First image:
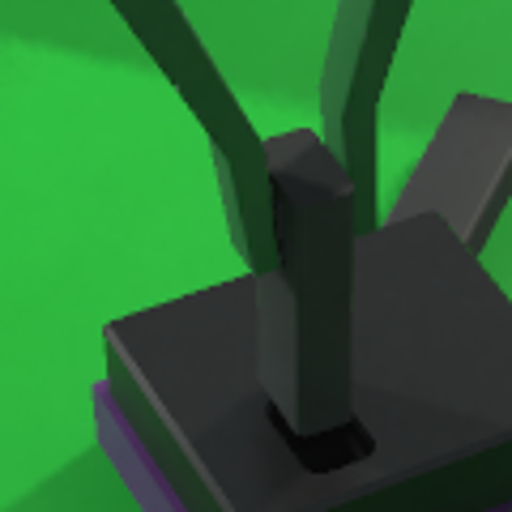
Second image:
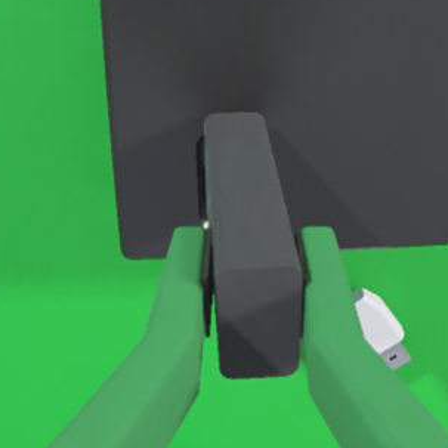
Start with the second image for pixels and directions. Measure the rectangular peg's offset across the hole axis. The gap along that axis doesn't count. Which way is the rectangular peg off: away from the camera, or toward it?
toward
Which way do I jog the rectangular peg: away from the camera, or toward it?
away
